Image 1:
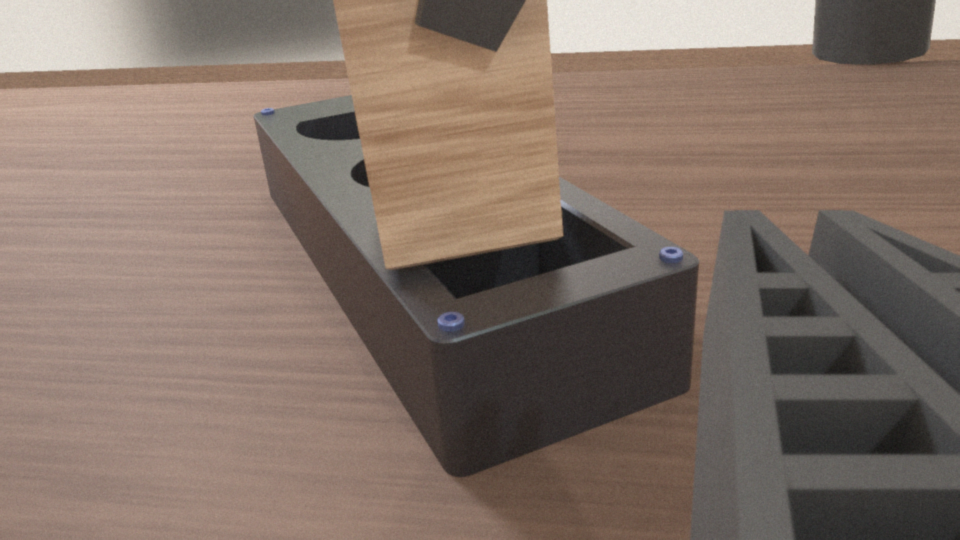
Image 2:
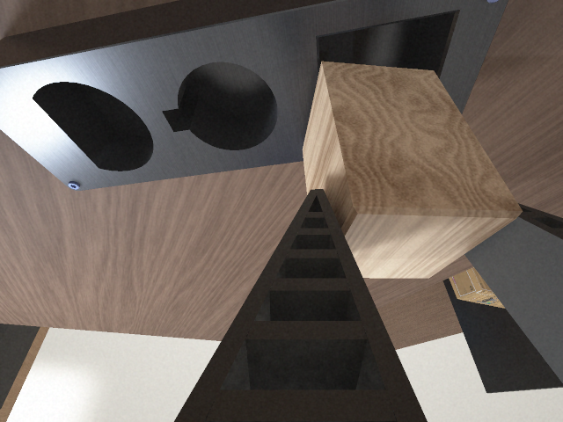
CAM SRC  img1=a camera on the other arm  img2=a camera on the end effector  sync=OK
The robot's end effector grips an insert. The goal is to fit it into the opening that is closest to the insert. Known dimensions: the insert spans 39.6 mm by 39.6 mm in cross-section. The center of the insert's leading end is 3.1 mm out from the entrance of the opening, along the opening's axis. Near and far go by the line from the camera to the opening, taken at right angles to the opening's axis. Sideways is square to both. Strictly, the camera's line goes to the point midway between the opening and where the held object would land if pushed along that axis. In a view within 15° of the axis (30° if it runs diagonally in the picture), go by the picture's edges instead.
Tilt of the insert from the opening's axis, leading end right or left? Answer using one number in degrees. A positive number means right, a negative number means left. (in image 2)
1

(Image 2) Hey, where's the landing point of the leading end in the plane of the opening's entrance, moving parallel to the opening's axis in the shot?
(357, 109)

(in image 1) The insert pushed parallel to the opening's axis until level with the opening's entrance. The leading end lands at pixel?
(462, 232)

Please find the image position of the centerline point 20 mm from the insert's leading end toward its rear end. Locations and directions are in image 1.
(451, 142)

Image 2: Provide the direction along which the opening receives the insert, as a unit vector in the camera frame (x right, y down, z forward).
[-0.02, -0.80, 0.60]

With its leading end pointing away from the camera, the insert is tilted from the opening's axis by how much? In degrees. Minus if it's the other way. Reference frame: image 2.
-3

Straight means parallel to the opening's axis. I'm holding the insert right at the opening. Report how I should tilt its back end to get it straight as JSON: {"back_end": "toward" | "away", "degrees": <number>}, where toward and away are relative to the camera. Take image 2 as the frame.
{"back_end": "toward", "degrees": 3}

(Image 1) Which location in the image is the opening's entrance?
(503, 235)

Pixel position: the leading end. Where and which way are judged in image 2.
(359, 113)

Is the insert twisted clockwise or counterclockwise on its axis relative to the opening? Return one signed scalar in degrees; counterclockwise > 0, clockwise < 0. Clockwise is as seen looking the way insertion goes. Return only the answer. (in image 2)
-15

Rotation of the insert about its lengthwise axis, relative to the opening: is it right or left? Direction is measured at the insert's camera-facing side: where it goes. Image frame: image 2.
Right

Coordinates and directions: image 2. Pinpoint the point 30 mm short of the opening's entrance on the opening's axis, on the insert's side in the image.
(399, 139)

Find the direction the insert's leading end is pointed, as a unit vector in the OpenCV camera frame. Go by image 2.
[-0.03, -0.83, 0.56]

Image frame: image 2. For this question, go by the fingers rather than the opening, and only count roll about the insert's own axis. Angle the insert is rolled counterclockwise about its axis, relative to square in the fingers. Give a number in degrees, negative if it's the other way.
-6

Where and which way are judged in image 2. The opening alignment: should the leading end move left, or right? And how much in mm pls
9.4 mm right

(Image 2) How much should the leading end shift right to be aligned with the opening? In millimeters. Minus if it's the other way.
9.4

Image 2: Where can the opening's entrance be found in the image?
(377, 88)

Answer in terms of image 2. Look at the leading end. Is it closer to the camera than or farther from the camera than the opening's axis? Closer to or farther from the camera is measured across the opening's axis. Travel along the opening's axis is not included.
Farther

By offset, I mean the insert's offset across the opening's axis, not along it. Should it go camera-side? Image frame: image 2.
Yes.

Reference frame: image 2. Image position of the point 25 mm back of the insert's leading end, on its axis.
(372, 158)

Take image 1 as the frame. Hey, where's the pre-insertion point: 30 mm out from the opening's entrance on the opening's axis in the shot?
(495, 112)

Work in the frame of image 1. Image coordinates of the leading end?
(461, 220)

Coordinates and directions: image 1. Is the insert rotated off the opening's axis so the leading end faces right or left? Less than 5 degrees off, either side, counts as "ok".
ok

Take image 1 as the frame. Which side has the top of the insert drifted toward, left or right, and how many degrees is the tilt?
Left, 2°
